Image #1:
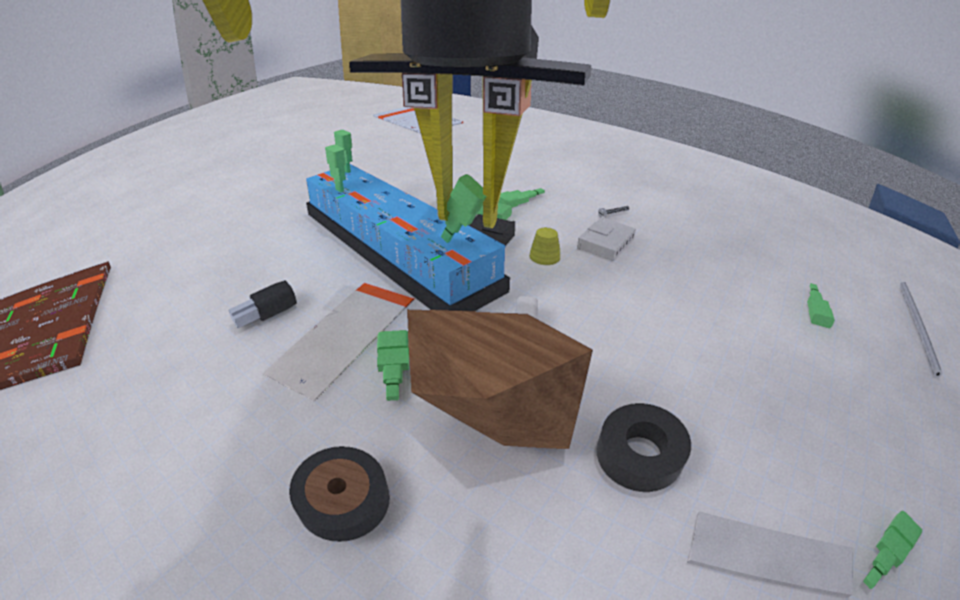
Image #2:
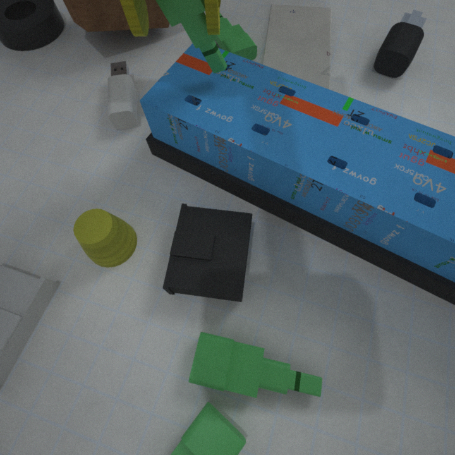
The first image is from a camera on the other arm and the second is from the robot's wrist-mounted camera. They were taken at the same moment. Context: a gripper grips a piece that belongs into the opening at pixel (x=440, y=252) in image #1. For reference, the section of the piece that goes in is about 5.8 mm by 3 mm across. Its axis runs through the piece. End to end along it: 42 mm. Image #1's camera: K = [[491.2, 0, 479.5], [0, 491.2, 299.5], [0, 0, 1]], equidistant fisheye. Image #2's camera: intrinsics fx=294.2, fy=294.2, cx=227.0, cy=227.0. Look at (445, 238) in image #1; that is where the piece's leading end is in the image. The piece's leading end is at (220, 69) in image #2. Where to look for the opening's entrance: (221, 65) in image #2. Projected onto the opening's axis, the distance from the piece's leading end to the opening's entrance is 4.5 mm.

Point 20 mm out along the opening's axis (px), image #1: (438, 219)
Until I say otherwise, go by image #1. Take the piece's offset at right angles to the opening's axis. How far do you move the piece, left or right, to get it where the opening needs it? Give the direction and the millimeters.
3.2 mm left
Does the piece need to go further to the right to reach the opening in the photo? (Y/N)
N
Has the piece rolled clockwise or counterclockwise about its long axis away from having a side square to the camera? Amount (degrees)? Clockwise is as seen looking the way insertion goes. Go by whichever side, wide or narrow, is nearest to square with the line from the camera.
Hard to tell from this view: somewhere between 55° clockwise and 13° clockwise. I'd look again from closer, or from another side.
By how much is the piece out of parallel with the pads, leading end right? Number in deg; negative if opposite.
-27
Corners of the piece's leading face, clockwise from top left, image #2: (215, 68), (228, 65), (225, 70), (213, 74)
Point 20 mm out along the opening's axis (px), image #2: (219, 12)
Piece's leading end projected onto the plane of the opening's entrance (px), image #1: (445, 245)
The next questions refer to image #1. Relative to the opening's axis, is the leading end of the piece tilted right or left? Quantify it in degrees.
Left, 20°
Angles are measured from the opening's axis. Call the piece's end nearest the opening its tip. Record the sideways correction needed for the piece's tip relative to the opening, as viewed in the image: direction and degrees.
Right, 20°
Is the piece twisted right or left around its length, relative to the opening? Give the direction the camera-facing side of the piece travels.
Right
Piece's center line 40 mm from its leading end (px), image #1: (472, 189)
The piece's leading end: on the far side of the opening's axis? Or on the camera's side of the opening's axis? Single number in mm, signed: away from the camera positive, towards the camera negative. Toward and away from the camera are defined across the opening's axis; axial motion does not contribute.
7.1
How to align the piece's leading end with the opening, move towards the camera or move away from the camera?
Towards
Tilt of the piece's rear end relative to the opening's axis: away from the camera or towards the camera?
Towards
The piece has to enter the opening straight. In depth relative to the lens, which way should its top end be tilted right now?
Away from the lens
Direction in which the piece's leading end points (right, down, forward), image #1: [-0.37, 0.51, 0.78]
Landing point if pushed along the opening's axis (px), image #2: (221, 79)
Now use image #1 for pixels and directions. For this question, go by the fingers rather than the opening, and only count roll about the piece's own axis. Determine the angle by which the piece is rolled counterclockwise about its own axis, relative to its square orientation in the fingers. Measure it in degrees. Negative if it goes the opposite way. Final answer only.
-21
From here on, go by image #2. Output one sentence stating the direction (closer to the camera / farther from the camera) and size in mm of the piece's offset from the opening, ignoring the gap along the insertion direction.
The piece is 7.7 mm closer to the camera.
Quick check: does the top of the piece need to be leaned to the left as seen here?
No.
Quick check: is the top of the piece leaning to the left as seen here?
Yes.
